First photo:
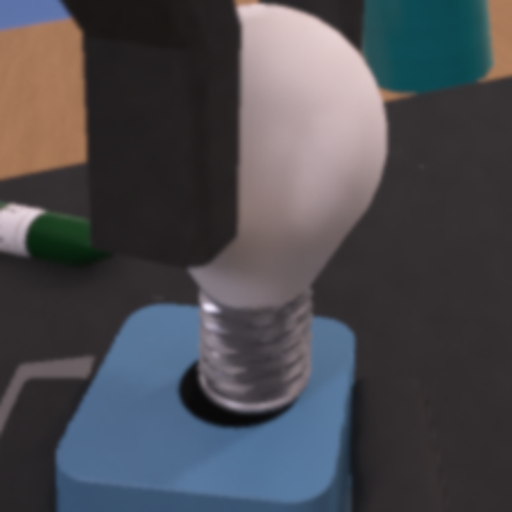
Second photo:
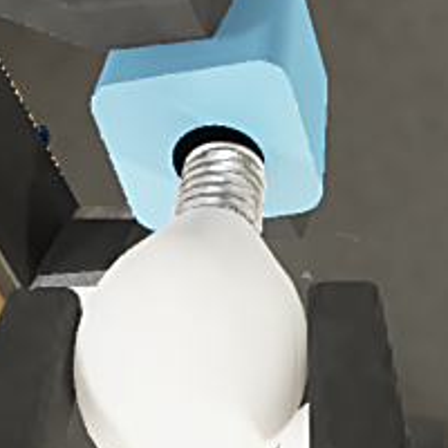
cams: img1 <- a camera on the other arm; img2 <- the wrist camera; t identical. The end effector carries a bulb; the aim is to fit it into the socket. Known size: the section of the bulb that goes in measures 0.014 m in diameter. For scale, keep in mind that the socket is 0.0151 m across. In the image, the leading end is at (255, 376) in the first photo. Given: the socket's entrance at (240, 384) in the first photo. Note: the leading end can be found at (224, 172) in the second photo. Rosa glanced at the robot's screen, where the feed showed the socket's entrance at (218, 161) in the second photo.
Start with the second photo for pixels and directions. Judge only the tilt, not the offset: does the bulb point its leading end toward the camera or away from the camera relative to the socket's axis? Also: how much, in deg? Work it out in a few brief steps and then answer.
If it were straight, the bulb would be seen about 44° from end-on
It's seen about 44° from end-on
Its tail end leans 44 - 44 = 0°
So: 0°
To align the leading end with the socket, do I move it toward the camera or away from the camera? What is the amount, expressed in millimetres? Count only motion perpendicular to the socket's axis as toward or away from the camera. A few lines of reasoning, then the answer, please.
The second photo: leading end at (224, 172), socket at (218, 161)
The first photo: leading end at (255, 376), socket at (240, 384)
Let g be the gap along the axis, d the offset away from the second photo's camera, and s the offset to the right in the second photo
s ≈ 1.4 mm
In the second photo it looks 1.4 mm out along the axis: 0.69 g + 0.72 d = 1.4
In the first photo it looks 0.8 mm out along the axis: 0.8 g - 0.35 d + 0.49 s = 0.8
Solving: g = 0.7 mm, d = 1.3 mm
So: Toward, 1.3 mm
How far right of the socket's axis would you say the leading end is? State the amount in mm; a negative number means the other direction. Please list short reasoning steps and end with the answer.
Leading end at (224, 172), socket at (218, 161)
Gap along the axis ≈ 0.7 mm
Pushed straight in, it lands at (225, 169)
Its miss has a component of 8.4 px right
Scale that way ≈ 6.19 px/mm
Offset = 8.4 / 6.19 = 1.4 mm
So: +1.4
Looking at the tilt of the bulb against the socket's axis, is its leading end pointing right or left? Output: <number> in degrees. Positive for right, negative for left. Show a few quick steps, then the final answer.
Leading end at (224, 172)
30 mm back along its center line: (195, 339)
If it were straight, that would be at (195, 339)
The difference has a component of 0.0 px right
At about 7.55 px/mm, that's 0.0 / 7.55 = 0.0 mm
Its tail end leans asin(0.0 / 30) = 0° that way
So: 0
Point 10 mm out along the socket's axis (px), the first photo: (240, 311)
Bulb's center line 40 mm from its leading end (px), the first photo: (257, 68)
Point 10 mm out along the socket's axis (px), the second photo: (209, 209)
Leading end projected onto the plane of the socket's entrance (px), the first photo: (255, 382)
